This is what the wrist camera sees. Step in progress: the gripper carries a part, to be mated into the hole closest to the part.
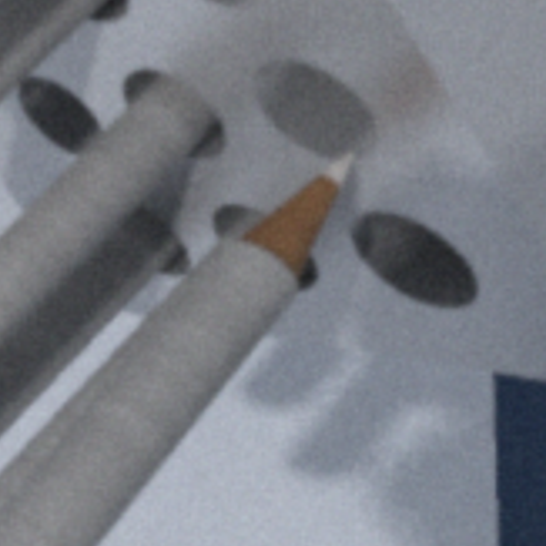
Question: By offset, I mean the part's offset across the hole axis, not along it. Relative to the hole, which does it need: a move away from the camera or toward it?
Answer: toward
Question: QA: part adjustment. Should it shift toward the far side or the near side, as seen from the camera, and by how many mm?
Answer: Near side, 2.1 mm
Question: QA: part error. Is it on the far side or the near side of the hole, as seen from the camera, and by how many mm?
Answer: Far side, 2.1 mm
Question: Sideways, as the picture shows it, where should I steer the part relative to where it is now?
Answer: Further left
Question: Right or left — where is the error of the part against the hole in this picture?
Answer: Right
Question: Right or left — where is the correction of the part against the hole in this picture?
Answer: Left
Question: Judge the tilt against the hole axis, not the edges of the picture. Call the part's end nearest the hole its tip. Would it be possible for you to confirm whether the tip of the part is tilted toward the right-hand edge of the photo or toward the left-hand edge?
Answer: It is tilted toward the left-hand edge.
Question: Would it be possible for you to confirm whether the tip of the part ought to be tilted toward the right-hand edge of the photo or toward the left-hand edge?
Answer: It ought to be tilted toward the right-hand edge.
